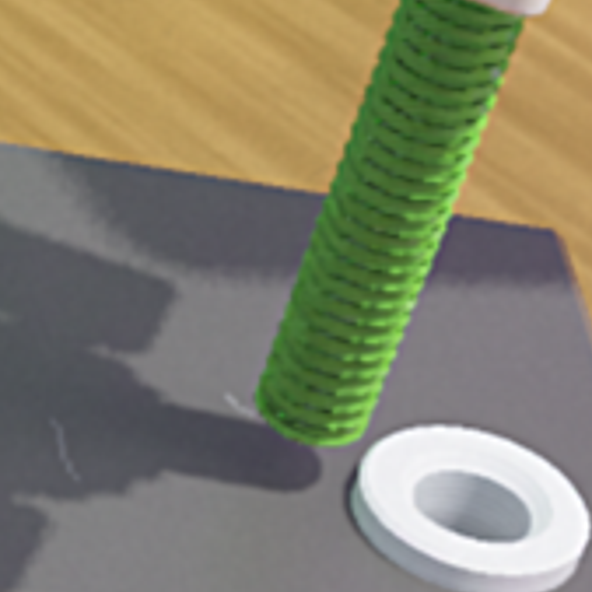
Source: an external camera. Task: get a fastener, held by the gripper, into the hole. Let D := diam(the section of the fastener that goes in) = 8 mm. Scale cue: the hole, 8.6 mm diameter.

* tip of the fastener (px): (309, 411)
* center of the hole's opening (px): (476, 495)
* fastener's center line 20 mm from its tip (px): (397, 180)
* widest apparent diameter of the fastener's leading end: 116 px
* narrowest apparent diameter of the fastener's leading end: 69 px
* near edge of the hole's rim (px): (466, 529)
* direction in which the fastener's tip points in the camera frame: [-0.40, 0.77, 0.51]
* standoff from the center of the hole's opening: 2.2 mm
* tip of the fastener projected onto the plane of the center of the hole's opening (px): (300, 437)
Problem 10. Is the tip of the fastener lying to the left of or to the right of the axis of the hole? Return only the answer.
left
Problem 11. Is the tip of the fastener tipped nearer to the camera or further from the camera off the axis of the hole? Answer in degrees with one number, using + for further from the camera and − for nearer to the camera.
4
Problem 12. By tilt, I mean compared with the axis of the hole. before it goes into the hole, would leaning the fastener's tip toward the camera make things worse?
no
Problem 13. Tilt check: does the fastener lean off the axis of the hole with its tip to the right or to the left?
left
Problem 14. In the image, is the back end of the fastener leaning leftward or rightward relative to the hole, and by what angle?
Rightward, 2°
